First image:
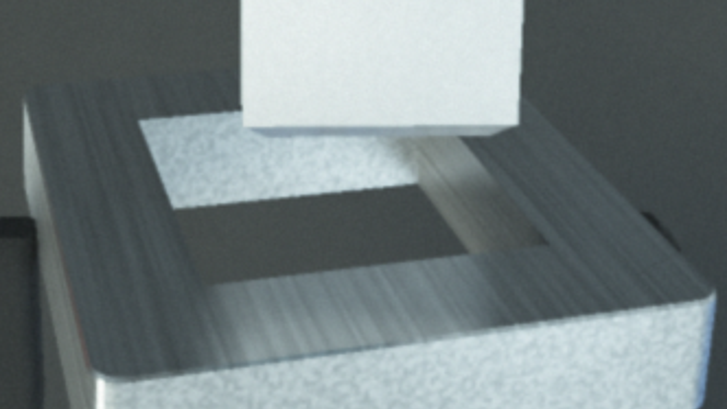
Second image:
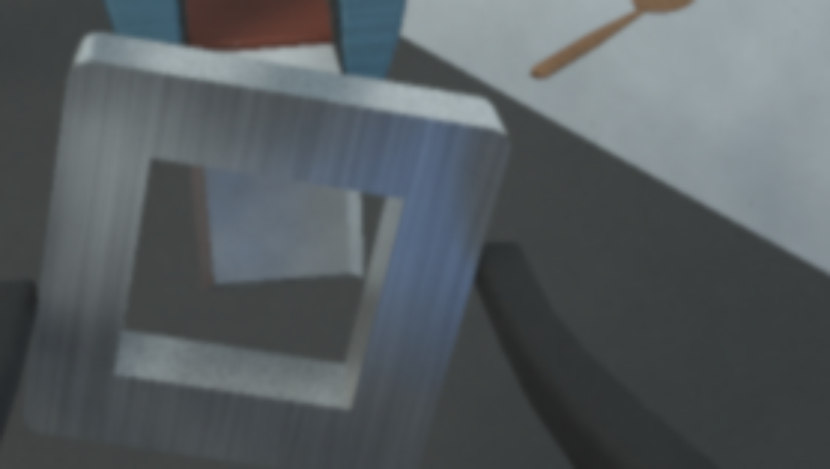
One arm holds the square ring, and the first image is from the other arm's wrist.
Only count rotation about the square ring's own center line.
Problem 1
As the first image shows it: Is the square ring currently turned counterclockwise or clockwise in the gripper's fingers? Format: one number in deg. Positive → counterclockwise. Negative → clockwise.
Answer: 14
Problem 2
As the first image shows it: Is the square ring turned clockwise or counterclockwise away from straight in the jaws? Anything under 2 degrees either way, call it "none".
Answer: counterclockwise
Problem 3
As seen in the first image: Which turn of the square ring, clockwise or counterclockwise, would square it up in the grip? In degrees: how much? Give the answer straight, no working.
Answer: clockwise, 14 degrees
